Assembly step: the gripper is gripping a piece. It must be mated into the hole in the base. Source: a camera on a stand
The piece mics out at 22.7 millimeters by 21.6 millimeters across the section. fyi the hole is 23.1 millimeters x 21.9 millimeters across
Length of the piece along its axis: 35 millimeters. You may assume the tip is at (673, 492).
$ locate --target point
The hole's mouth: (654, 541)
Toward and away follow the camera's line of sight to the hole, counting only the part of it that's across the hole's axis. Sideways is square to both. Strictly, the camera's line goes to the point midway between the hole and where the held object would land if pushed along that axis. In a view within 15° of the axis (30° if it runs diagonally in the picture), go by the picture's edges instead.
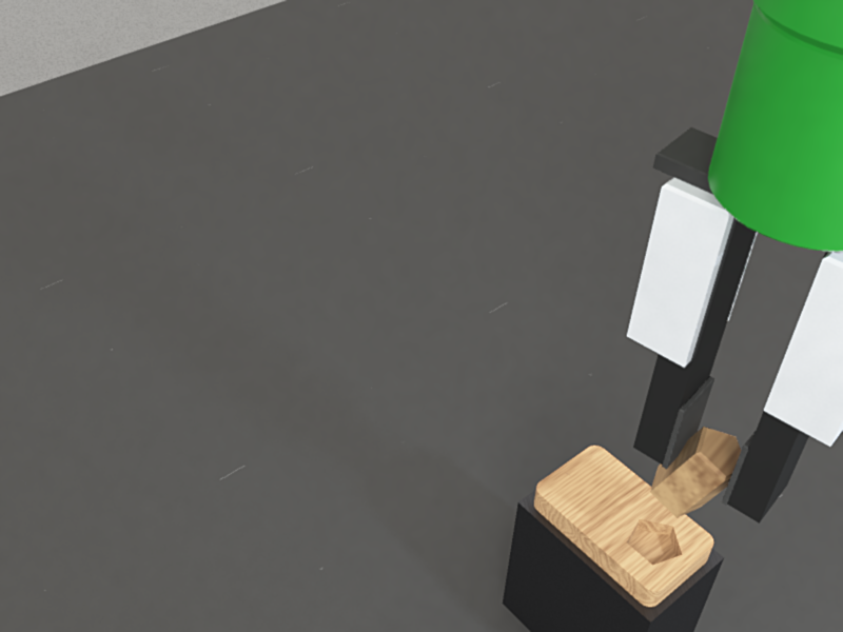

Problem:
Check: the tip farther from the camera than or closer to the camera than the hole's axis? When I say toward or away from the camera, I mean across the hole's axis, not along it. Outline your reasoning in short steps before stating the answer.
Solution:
Tip at (673, 492), hole at (654, 541)
Gap along the axis ≈ 31.9 mm
Pushed straight in, it lands at (658, 539)
Its miss has a component of 2.7 px farther from the camera
Scale that way ≈ 1.9 px/mm
Offset = 2.7 / 1.9 = 1.4 mm
So: farther
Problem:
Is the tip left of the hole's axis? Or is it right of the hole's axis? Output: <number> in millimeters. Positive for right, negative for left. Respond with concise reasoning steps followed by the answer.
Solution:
Tip at (673, 492), hole at (654, 541)
Gap along the axis ≈ 31.9 mm
Pushed straight in, it lands at (658, 539)
Its miss has a component of 2.7 px right
Scale that way ≈ 2.49 px/mm
Offset = 2.7 / 2.49 = 1.1 mm
So: +1.1
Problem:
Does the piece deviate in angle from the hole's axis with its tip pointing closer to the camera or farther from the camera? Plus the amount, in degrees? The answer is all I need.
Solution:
2° farther
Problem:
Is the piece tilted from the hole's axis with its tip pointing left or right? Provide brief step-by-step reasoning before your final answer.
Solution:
Tip at (673, 492)
30 mm back along its center line: (715, 458)
If it were straight, that would be at (689, 443)
The difference has a component of 29.6 px right
At about 2.78 px/mm, that's 29.6 / 2.78 = 10.6 mm
Its upper end leans asin(10.6 / 30) = 21° that way, so its tip points left
So: left
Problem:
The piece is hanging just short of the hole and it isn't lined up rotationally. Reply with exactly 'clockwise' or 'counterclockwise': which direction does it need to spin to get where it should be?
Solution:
clockwise
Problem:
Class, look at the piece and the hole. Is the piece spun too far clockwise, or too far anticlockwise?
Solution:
anticlockwise
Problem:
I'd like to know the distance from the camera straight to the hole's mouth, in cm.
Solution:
43.4 cm
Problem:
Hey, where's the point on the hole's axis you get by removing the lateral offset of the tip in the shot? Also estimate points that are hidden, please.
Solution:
(669, 494)
